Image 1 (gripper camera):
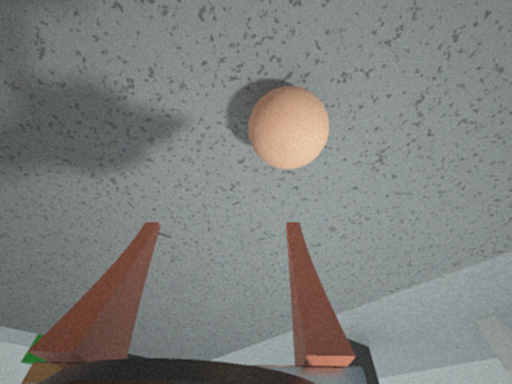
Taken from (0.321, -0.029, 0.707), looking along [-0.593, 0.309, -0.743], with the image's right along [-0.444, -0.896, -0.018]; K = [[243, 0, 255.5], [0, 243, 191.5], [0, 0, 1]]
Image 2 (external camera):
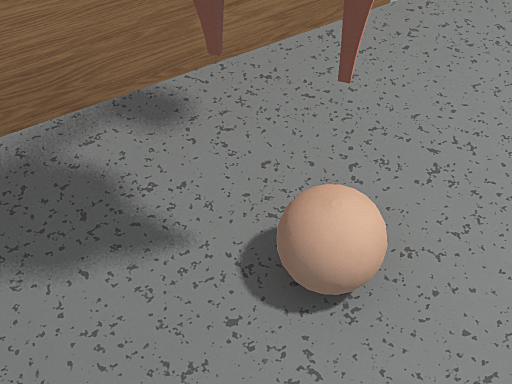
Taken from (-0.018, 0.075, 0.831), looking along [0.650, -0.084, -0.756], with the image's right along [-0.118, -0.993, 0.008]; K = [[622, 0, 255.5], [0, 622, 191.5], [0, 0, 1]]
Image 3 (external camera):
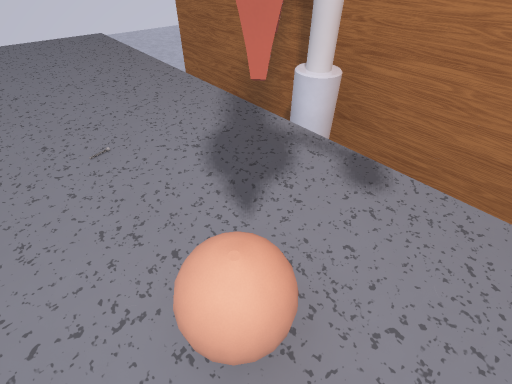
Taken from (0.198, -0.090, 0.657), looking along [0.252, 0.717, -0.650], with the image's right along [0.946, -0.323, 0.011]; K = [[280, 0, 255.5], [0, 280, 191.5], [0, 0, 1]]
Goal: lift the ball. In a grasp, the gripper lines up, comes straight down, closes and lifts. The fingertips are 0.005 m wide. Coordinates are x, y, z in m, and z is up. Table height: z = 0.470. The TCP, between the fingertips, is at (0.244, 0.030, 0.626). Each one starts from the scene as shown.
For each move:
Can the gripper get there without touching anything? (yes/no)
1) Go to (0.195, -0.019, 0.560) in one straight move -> yes
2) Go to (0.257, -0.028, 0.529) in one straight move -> yes
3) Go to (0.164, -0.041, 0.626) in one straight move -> yes
